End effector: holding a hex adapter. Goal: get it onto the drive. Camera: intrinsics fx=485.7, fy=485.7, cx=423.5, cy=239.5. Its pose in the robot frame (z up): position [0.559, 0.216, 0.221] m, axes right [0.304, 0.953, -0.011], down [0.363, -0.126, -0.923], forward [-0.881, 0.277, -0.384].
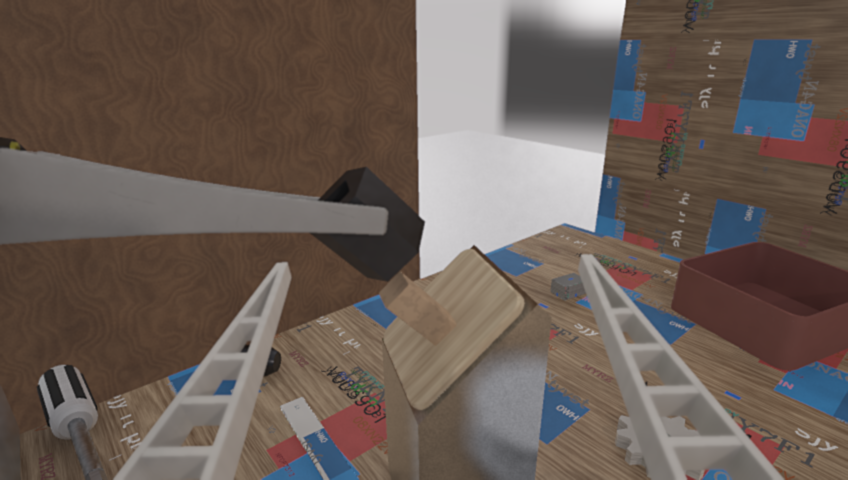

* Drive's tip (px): (393, 289)
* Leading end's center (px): (396, 250)
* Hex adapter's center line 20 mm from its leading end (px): (358, 218)
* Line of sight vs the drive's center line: 61.0°
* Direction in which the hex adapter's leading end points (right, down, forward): [0.66, 0.59, 0.47]
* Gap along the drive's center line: 10 mm
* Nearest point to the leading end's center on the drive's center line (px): (375, 274)
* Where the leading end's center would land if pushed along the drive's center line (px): (414, 265)

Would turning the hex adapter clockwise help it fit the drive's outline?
No.

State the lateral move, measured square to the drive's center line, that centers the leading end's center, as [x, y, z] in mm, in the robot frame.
[1.1, -9.0, -8.3]

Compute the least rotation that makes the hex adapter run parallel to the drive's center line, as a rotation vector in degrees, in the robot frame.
[0, 0, 0]

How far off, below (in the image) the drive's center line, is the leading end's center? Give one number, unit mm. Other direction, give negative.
-12

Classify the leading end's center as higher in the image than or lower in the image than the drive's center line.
Higher
